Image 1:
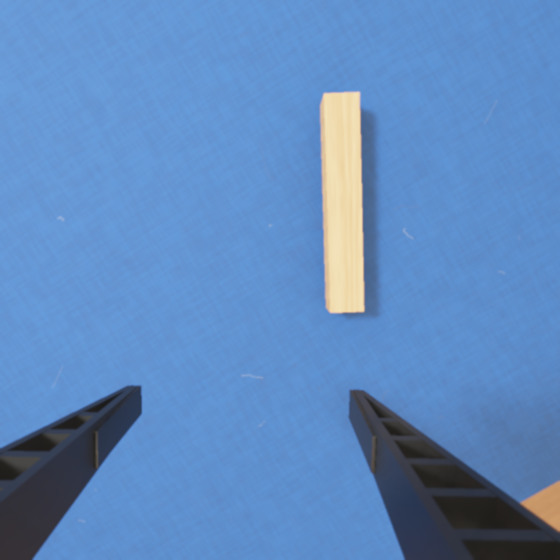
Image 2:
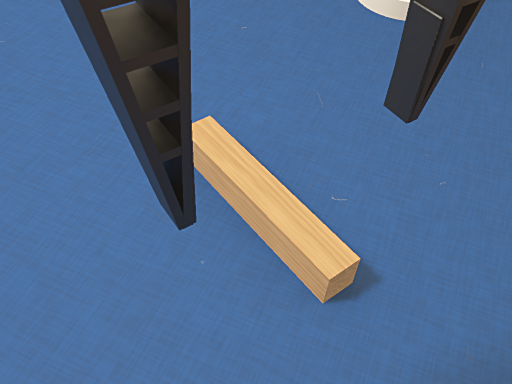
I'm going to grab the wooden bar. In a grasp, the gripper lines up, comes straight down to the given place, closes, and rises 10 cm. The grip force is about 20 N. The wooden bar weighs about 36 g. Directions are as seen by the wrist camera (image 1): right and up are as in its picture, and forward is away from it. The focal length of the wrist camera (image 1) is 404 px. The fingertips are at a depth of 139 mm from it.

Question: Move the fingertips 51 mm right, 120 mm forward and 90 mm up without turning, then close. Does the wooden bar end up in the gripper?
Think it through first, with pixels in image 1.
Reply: Open fingertips: [285, 202] and [396, 205]
Their height above the table: 8 mm
Way in: clear.
The fingers overlap it by 14 mm from their tips.
Width at the pads: 21 mm
Once gripped, the pads press on it head-on.
Weight: about 36 g
Center of mass: [341, 206], 2 mm horizontally from the middle of where it's gripped
The pads can hold that.
Answer: Yes
